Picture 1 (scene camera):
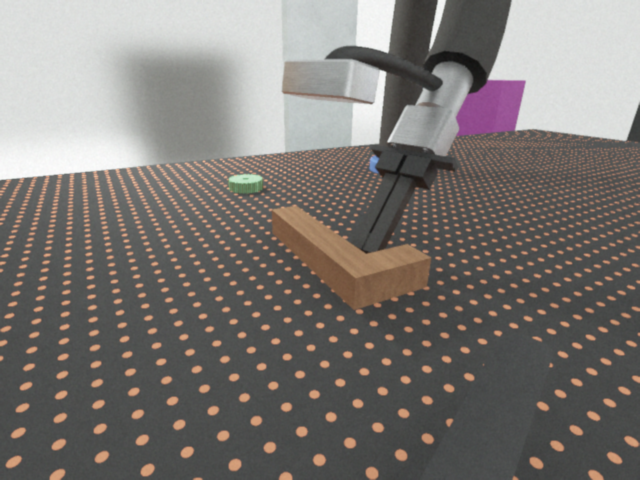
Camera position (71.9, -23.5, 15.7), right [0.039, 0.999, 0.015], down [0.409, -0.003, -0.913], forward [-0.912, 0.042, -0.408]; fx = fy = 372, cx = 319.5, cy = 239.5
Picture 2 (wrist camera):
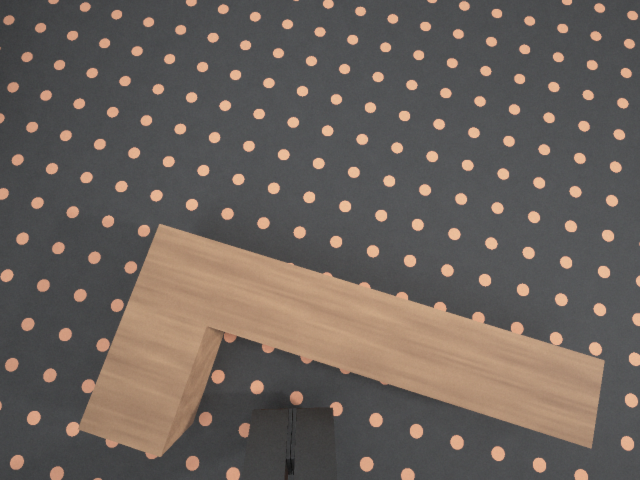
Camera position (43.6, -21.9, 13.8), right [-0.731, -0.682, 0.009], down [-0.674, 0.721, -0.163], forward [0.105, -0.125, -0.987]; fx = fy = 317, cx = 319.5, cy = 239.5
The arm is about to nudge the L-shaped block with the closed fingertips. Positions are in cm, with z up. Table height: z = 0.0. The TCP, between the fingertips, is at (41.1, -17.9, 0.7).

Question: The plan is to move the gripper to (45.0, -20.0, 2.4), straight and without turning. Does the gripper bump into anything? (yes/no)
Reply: yes
